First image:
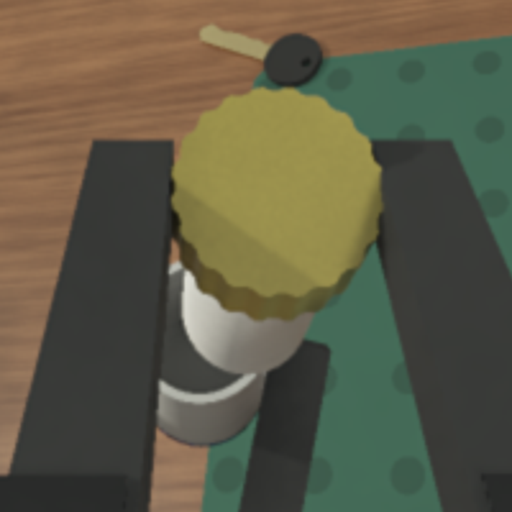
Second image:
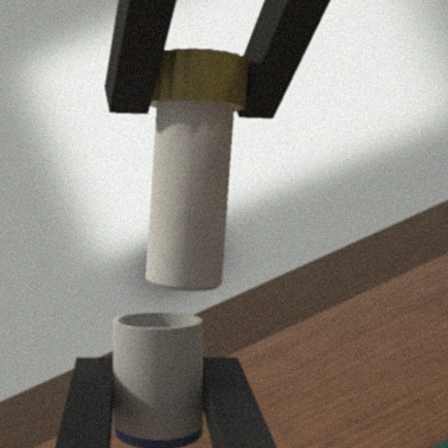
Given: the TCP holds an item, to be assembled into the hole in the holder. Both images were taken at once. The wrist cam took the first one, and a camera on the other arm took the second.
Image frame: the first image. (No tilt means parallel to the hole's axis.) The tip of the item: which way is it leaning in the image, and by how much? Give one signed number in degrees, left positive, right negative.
3°

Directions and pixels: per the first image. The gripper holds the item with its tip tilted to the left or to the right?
The tip is tilted to the left.

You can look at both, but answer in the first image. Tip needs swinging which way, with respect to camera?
Toward the camera.

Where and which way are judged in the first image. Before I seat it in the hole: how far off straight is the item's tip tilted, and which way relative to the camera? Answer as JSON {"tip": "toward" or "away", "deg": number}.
{"tip": "away", "deg": 5}
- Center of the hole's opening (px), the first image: (200, 327)
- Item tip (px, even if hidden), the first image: (245, 308)
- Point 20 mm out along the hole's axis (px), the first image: (198, 285)
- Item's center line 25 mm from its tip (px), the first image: (257, 265)
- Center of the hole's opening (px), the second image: (157, 319)
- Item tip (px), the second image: (183, 283)
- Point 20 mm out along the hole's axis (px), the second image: (156, 243)
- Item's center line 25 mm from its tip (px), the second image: (189, 189)
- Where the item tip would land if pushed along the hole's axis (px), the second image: (183, 318)
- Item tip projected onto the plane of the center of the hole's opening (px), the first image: (244, 326)

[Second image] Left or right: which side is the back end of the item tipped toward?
Right

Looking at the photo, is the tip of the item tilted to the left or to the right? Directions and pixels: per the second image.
To the left.
